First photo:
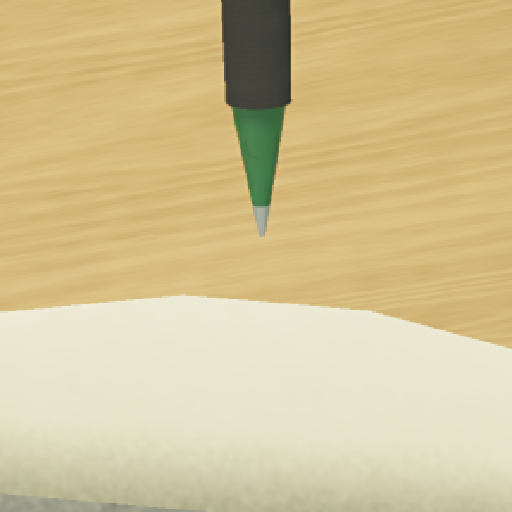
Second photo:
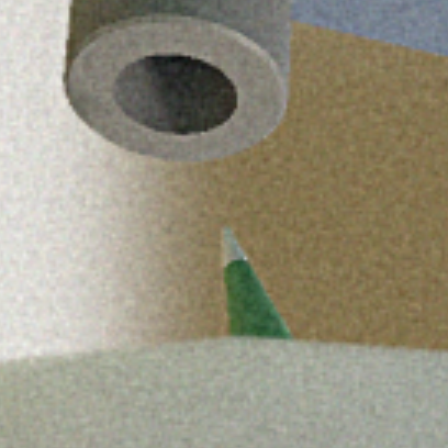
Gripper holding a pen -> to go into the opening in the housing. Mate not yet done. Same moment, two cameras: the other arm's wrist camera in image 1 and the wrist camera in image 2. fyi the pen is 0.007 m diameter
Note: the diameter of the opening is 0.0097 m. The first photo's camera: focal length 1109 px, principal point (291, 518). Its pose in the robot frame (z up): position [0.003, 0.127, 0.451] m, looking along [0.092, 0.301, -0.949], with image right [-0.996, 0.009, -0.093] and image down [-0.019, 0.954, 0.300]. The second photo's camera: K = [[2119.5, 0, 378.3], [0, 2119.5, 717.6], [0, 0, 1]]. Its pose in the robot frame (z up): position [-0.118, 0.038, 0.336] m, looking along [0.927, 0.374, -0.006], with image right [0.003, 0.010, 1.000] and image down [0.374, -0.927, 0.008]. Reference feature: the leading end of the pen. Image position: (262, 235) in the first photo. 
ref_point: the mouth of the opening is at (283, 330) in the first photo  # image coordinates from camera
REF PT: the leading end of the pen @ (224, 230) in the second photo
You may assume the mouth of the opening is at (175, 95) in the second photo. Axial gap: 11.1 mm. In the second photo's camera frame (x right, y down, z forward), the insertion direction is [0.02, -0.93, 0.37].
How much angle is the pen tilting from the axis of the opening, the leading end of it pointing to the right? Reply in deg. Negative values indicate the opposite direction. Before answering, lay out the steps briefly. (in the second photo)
Leading end at (224, 230)
10 mm back along its center line: (258, 335)
If it were straight, that would be at (217, 342)
The difference has a component of 40.3 px to the right
At about 13.37 px/mm, that's 40.3 / 13.37 = 3.0 mm
Its back end leans asin(3.0 / 10) = 17° that way, so its leading end points to the left
Answer: -17
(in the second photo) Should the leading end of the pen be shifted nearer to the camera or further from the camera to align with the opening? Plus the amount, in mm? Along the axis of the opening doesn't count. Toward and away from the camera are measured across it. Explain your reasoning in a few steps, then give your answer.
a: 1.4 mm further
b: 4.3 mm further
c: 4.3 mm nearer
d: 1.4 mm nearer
The second photo: leading end at (224, 230), opening at (175, 95)
The first photo: leading end at (262, 235), opening at (283, 330)
Let g be the gap along the axis, d the offset away from the second photo's camera, and s the offset to the right in the second photo
s ≈ 4.4 mm
In the second photo it looks 9.5 mm out along the axis: 0.79 g + 0.62 d - 0.01 s = 9.5
In the first photo it looks -2.3 mm across the axis (right is positive): -0.98 d - 0.22 s = -2.3
Solving: g = 11.0 mm, d = 1.4 mm
Answer: d
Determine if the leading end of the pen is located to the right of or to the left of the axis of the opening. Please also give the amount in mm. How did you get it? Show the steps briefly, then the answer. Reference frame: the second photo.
Leading end at (224, 230), opening at (175, 95)
Gap along the axis ≈ 11.1 mm
Pushed straight in, it lands at (231, 111)
Its miss has a component of 56.8 px to the right
Scale that way ≈ 12.83 px/mm
Offset = 56.8 / 12.83 = 4.4 mm
Answer: Right, 4.4 mm
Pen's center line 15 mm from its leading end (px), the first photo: (258, 97)
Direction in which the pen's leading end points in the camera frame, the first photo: [0.01, 0.82, 0.57]
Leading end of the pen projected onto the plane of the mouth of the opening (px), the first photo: (263, 334)
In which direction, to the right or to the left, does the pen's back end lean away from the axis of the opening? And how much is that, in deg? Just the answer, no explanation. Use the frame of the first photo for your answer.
0°
